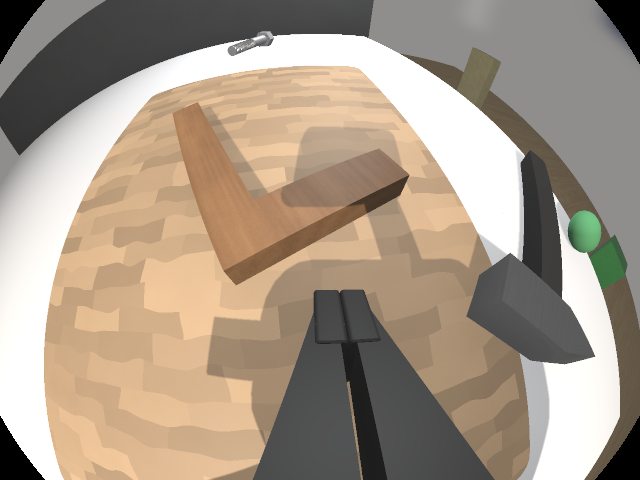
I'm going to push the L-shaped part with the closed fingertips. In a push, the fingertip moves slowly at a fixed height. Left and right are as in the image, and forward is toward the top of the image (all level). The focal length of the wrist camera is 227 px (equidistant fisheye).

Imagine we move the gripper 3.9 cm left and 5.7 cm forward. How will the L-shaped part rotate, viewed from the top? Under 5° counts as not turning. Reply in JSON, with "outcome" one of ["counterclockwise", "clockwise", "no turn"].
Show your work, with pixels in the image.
The push goes from [337, 311] to [254, 190].
In the image, it goes mostly up.
The center of mass is at [238, 167].
The push's line passes through the center of mass.
Pushing up, through the center of mass, slides it with almost no turn.
Answer: {"outcome": "no turn"}

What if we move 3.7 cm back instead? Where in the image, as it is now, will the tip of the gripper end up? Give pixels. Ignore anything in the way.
[338, 412]

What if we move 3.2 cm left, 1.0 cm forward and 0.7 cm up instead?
[247, 278]

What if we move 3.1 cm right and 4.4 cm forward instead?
[398, 216]
